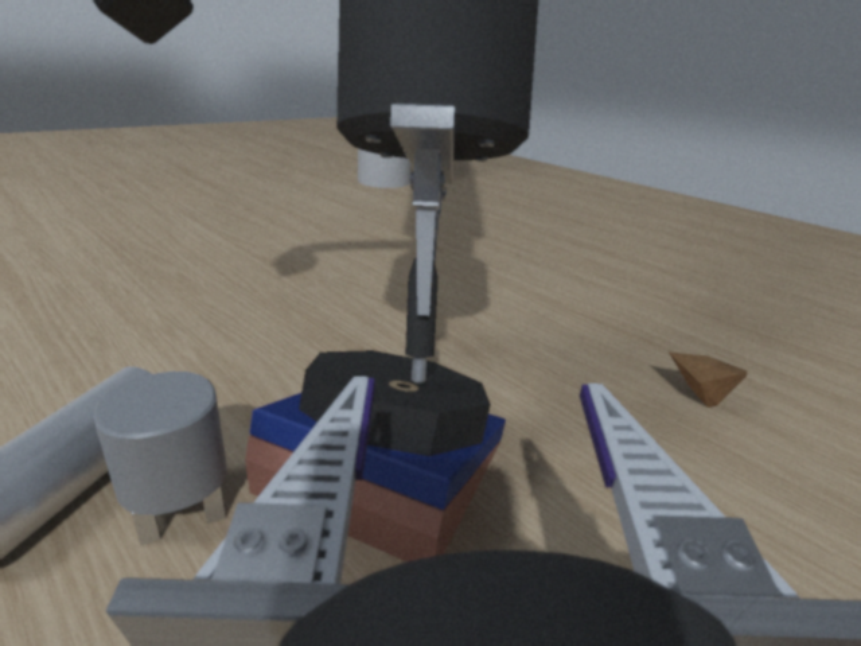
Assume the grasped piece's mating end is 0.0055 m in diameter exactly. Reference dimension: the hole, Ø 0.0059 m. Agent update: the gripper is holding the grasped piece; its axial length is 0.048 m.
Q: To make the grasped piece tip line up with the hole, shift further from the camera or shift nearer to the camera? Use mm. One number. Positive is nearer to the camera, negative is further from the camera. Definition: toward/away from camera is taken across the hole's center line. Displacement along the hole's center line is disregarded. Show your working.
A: Tip at [418, 382], hole at [403, 385]
Gap along the axis ≈ 2.3 mm
Pushed straight in, it lands at [417, 387]
Its miss has a component of 1.0 px further from the camera
Scale that way ≈ 0.75 px/mm
Offset = 1.0 / 0.75 = 1.3 mm
=> +1.3
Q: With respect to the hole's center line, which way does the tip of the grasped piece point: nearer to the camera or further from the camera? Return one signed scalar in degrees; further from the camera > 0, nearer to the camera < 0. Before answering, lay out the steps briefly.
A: If it were straight, the grasped piece would be seen about 74° from end-on
It's seen about 75° from end-on
Its tail end leans 75 - 74 = 1° further from the camera, so its tip points nearer to the camera
=> -1
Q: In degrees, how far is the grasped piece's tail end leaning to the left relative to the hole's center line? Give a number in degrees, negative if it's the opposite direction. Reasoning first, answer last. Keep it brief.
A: Tip at [418, 382]
20 mm back along its center line: [420, 331]
If it were straight, that would be at [428, 332]
The difference has a component of 7.8 px to the left
At about 2.6 px/mm, that's 7.8 / 2.6 = 3.0 mm
Its tail end leans asin(3.0 / 20) = 9° that way, so its tip points to the right
=> +9
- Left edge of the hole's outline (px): [396, 384]
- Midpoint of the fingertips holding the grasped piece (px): [424, 311]
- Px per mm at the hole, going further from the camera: 0.8
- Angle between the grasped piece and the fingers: 0°
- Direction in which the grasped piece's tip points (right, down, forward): [-0.05, 0.99, 0.15]
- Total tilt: 9°
